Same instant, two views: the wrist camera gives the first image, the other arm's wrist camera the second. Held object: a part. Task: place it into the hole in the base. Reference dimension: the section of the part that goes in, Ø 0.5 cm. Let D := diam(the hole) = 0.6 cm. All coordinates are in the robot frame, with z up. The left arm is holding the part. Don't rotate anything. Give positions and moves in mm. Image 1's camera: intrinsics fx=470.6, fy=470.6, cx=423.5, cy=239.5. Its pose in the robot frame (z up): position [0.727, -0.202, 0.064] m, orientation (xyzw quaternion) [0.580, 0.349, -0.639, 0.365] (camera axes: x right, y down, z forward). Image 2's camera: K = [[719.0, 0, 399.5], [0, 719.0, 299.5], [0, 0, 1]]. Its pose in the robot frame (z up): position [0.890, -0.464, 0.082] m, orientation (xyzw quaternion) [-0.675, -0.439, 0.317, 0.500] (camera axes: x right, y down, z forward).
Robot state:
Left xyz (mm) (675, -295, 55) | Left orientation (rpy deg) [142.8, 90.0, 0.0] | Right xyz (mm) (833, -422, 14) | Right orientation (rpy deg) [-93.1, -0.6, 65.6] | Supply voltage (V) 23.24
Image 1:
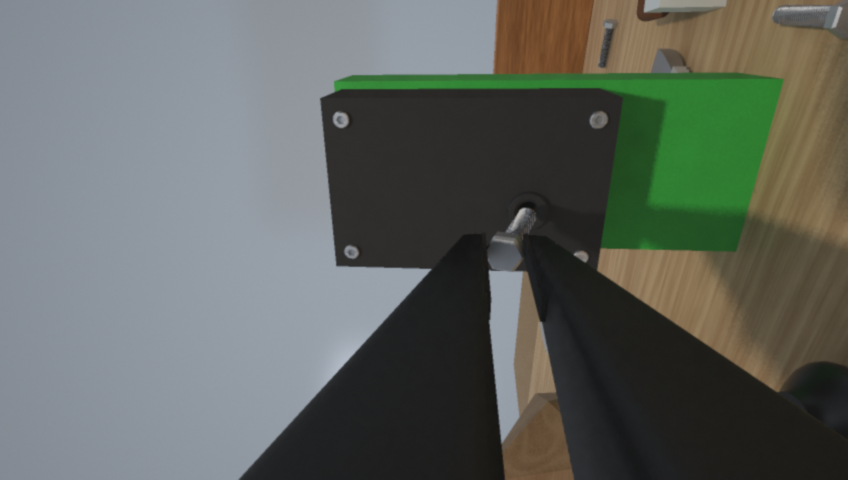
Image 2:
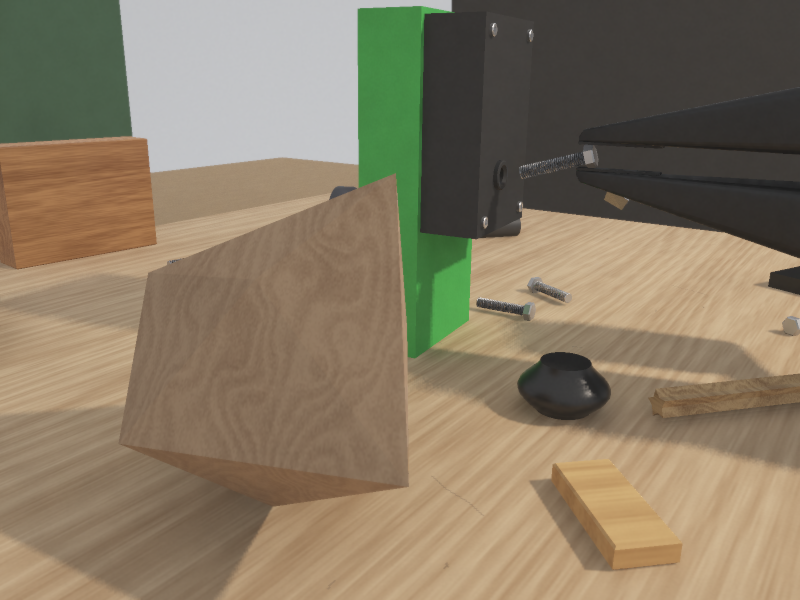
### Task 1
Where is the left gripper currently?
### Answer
(675, -295, 55)
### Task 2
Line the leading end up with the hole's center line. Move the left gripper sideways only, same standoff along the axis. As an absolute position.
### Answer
(676, -296, 54)
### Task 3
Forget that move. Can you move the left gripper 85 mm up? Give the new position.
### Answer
(675, -295, 140)
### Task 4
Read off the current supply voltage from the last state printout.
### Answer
23.24 V
